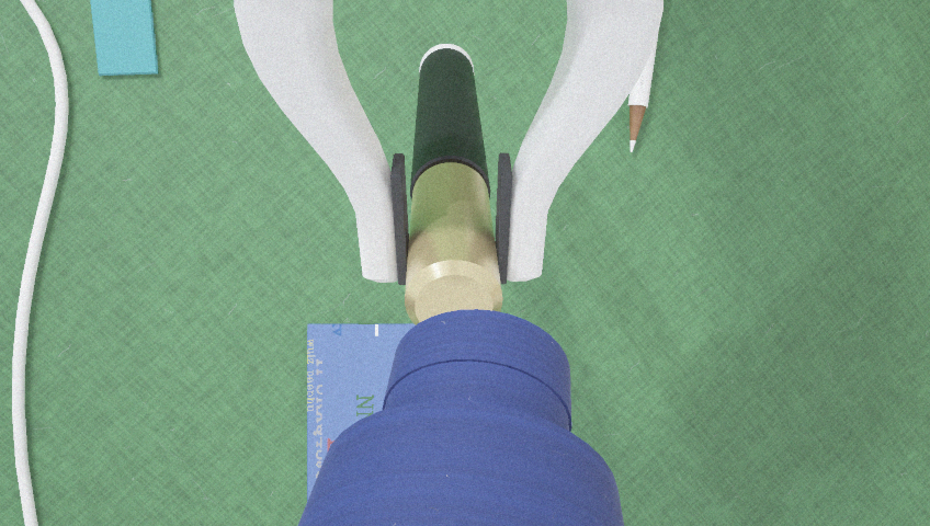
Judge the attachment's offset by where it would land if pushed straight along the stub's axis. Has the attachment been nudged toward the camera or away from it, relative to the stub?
Toward it
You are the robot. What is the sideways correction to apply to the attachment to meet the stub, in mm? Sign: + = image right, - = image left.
-4.1 mm
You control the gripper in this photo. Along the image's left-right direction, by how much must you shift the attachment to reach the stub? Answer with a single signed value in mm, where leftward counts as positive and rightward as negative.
+4.1 mm
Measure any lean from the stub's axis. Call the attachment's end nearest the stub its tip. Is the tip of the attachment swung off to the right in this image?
Yes.
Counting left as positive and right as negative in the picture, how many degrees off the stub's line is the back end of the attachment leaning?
7.9°
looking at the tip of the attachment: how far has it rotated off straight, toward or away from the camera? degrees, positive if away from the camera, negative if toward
-7.7°
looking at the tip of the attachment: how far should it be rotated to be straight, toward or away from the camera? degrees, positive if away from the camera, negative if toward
+7.7°
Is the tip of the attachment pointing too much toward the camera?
Yes
